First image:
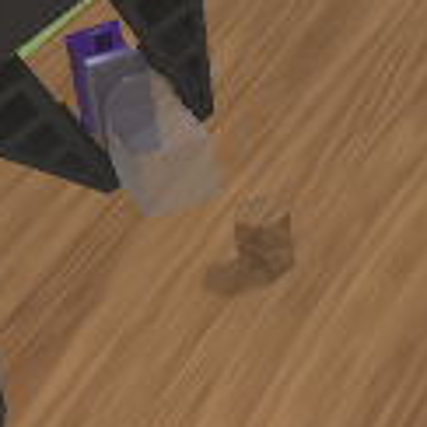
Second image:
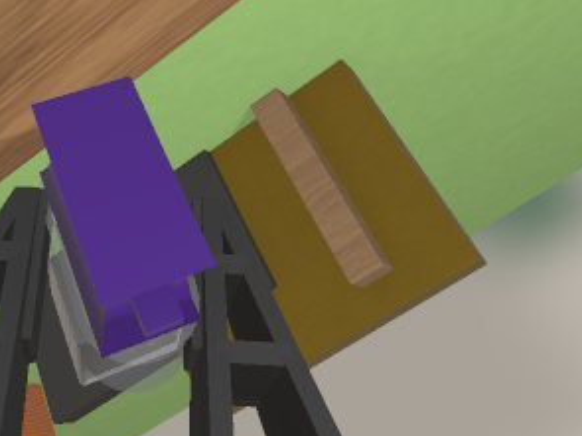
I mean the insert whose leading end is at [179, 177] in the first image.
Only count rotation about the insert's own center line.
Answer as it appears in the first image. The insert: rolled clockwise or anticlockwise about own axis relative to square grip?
clockwise
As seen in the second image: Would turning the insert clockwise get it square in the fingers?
yes
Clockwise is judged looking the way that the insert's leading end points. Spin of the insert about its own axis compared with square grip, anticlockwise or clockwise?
anticlockwise
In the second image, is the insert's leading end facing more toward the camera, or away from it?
away
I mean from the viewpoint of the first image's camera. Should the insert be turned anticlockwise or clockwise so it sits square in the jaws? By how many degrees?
anticlockwise, 23 degrees
